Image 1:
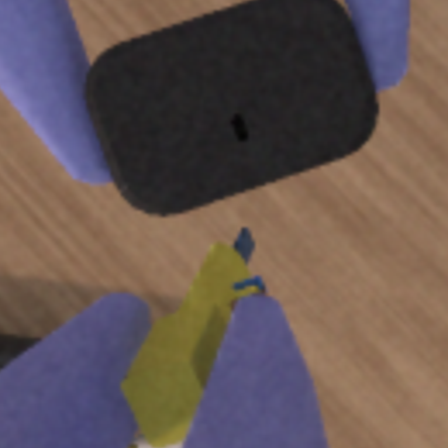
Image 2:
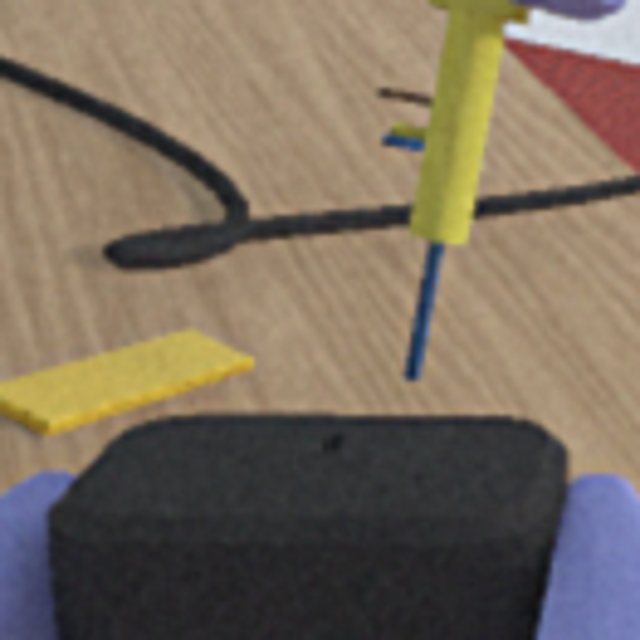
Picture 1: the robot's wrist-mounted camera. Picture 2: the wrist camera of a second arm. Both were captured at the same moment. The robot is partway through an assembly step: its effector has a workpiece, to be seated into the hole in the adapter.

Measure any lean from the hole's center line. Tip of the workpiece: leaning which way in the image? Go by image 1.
Right

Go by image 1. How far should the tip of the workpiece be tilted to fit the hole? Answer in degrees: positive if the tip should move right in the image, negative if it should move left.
-6°

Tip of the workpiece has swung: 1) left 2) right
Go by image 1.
2

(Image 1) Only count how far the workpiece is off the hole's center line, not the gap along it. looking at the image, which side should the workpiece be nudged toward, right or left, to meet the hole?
left

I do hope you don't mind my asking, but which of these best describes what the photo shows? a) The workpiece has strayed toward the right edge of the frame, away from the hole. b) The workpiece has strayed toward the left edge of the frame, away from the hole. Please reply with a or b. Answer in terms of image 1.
a

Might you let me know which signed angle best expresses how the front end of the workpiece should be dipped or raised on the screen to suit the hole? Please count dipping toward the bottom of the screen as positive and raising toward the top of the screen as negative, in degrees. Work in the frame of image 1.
+16°

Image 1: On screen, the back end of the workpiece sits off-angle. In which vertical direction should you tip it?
Up

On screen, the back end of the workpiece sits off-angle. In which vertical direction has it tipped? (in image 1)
Down

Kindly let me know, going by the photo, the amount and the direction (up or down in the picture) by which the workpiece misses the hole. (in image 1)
Down, 15.4 mm
